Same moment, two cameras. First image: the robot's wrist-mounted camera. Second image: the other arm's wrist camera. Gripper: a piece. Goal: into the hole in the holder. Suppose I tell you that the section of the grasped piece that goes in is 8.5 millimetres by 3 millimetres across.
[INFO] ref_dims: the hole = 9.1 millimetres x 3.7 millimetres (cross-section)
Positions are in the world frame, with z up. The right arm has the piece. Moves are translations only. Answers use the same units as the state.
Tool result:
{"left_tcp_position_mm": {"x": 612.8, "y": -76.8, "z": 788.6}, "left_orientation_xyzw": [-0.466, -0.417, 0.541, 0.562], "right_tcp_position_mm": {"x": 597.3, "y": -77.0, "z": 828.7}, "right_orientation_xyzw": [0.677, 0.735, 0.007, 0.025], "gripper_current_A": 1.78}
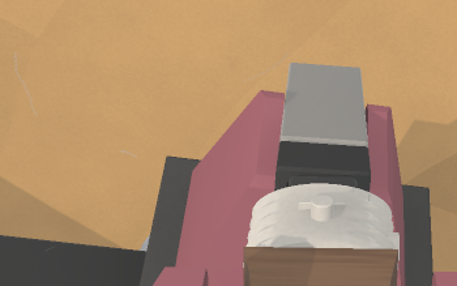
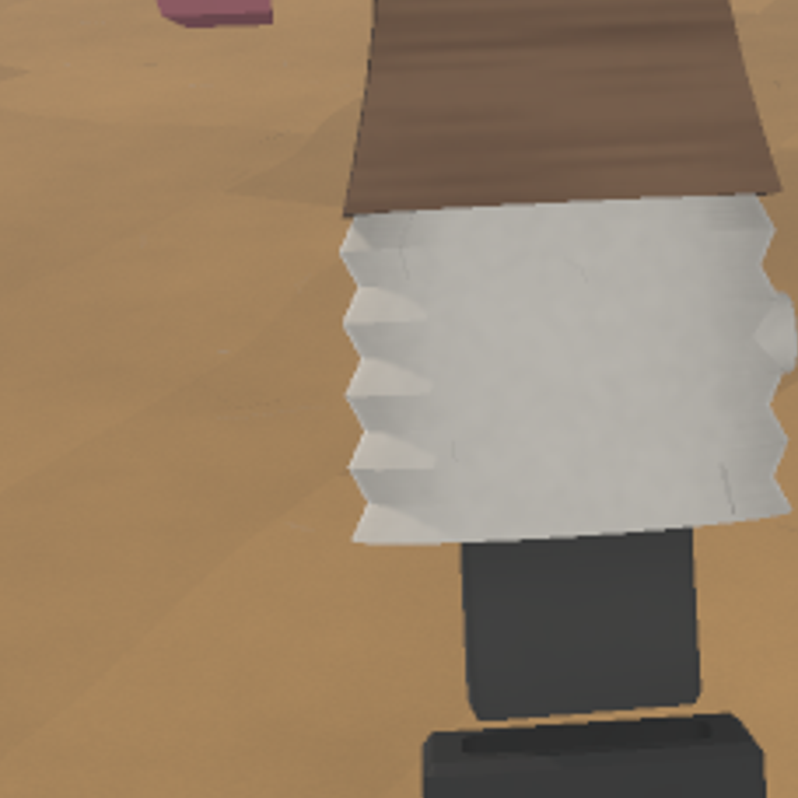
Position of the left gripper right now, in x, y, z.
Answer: {"x": 612.8, "y": -76.8, "z": 788.6}
